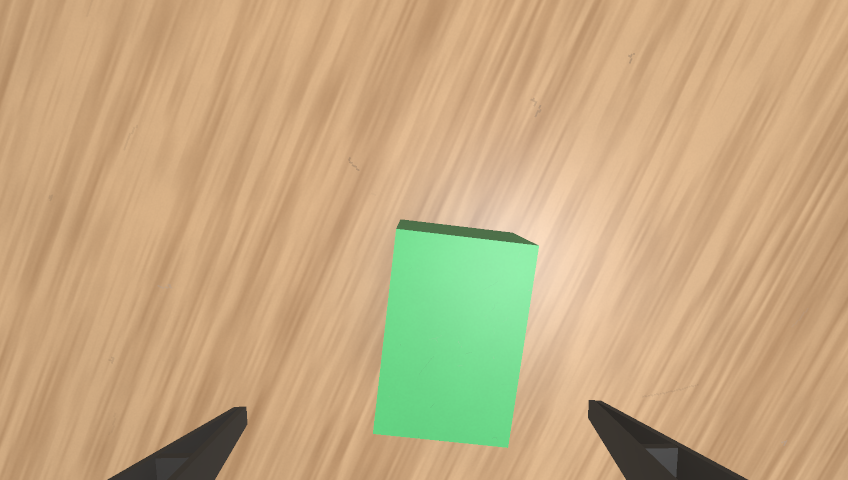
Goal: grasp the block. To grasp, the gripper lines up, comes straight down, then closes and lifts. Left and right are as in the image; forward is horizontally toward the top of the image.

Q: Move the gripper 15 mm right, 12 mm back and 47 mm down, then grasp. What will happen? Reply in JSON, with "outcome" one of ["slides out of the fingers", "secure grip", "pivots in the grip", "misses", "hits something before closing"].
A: {"outcome": "secure grip"}

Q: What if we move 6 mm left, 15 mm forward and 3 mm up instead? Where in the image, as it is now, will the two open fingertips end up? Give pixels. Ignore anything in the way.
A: (217, 369) and (574, 363)

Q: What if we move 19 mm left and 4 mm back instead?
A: (181, 428) and (523, 422)

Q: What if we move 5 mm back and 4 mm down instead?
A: (252, 425) and (582, 418)

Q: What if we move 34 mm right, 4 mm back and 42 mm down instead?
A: (379, 366) and (633, 362)

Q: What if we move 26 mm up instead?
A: (202, 475) and (632, 467)

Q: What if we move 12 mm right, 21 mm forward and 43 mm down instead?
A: (320, 302) and (579, 298)
